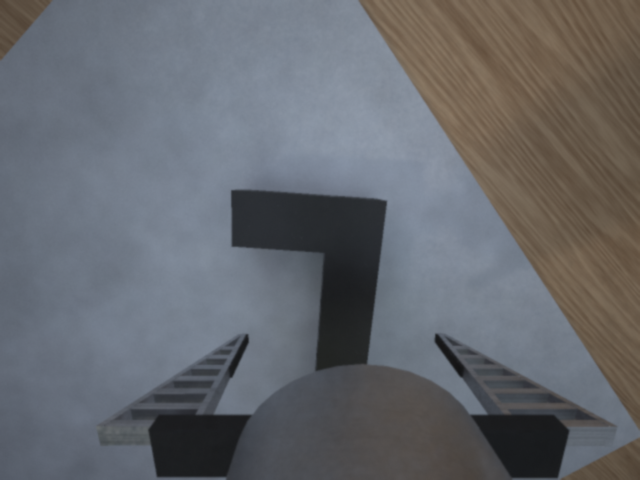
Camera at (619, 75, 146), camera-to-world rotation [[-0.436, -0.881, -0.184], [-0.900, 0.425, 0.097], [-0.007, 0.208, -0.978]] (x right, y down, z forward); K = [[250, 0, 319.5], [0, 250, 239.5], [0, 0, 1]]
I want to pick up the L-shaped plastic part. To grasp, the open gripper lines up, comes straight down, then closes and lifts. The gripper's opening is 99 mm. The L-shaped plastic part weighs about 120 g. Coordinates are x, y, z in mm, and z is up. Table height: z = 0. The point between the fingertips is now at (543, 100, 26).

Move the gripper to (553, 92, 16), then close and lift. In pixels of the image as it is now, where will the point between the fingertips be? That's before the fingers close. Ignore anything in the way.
(345, 308)

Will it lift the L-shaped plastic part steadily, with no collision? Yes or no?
Yes
